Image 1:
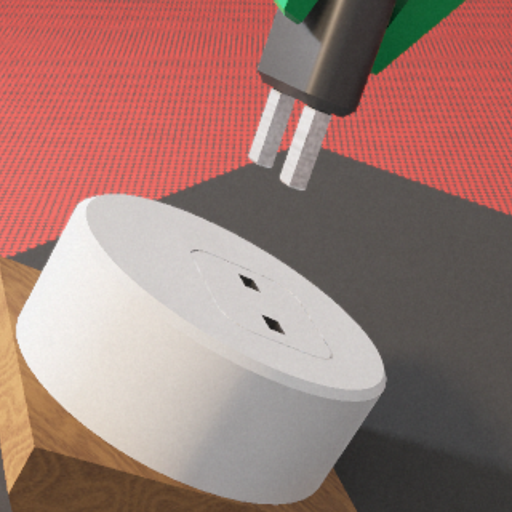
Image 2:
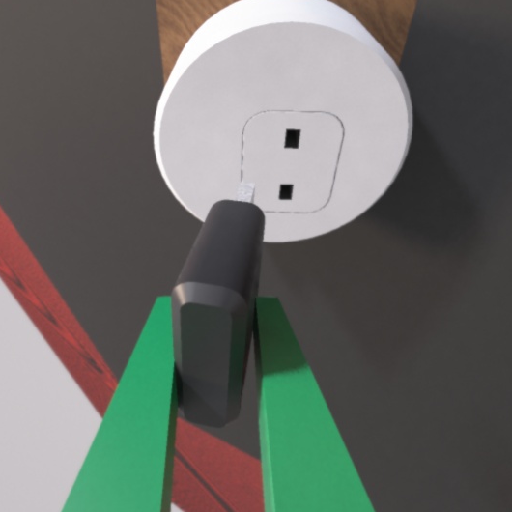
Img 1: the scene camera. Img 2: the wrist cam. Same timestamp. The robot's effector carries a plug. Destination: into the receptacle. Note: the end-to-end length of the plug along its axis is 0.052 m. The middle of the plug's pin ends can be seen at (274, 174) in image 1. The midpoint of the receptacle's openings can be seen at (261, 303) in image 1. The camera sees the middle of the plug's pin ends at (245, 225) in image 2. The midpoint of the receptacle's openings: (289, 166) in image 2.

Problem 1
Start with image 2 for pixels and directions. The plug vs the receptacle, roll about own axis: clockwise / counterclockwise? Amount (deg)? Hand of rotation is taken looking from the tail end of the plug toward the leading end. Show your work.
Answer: Across its leading end, its midline runs from (238, 224) to (252, 226)
Matched to the receptacle, that would run from (238, 224) to (252, 225)
So it's rolled about 1° clockwise
So: 1 deg clockwise
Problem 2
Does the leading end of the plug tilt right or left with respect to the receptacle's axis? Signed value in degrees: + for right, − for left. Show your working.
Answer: Leading end at (245, 225)
50 mm back along its center line: (207, 363)
If it were straight, that would be at (242, 391)
The difference has a component of 29.6 px left
At about 5.2 px/mm, that's 29.6 / 5.2 = 5.7 mm
Its tail end leans asin(5.7 / 50) = 7° that way, so its leading end points right
So: 7
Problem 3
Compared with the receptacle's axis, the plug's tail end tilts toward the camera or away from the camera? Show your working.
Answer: If it were straight, the plug would be seen about 41° from end-on
It's seen about 32° from end-on
Its tail end leans 41 - 32 = 9° toward the camera, so its leading end points away from the camera
So: Toward
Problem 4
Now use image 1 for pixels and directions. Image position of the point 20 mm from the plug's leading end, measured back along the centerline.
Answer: (304, 90)
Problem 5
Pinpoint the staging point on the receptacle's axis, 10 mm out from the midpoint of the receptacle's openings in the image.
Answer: (281, 269)
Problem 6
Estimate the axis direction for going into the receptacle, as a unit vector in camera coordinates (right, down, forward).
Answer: [-0.52, 0.79, 0.31]
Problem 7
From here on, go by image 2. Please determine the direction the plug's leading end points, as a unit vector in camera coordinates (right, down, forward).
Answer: [0.20, -0.49, 0.85]
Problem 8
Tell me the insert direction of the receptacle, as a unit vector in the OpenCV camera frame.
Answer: [0.07, -0.63, 0.78]
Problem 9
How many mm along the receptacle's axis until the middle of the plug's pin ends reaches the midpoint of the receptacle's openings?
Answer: 30.9 mm
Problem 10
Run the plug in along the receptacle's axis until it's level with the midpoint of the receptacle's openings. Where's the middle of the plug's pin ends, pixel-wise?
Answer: (246, 169)
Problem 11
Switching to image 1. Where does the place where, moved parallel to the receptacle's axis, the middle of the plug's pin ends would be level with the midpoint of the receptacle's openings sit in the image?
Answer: (210, 284)
